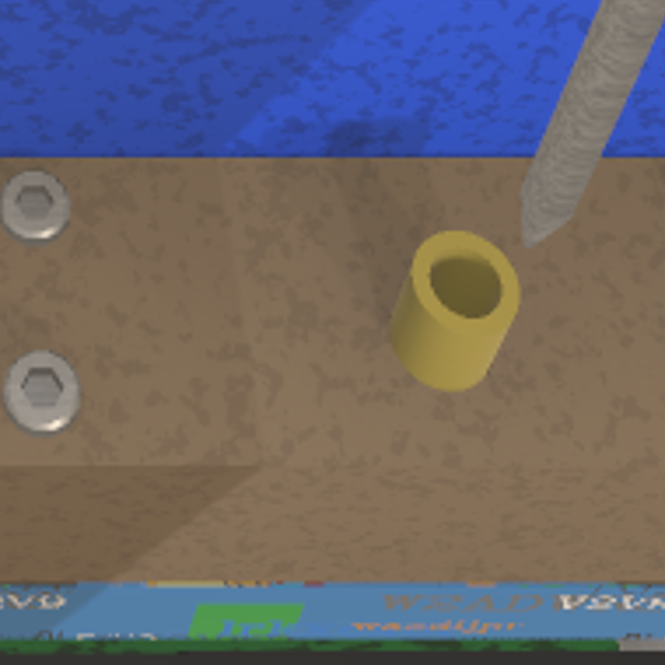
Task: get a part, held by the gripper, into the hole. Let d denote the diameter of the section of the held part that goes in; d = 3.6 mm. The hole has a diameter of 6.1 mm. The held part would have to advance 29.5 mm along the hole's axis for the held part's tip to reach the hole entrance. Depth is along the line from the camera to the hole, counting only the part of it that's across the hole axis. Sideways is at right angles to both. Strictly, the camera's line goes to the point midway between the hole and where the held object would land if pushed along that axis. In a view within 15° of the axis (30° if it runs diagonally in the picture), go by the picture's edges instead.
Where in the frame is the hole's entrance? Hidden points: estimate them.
(465, 282)
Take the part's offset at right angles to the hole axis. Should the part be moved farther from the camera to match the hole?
Yes
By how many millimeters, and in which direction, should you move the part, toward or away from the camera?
11.3 mm away from the camera
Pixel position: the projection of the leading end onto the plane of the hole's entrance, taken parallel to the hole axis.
(445, 417)
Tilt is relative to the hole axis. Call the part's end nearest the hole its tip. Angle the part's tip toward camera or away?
away
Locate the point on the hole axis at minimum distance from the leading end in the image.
(545, 100)
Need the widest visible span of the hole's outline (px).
79 px
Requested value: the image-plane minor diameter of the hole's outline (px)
63 px
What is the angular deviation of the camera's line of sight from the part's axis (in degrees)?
37°
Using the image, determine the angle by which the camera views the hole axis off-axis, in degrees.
29°
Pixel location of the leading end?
(527, 245)
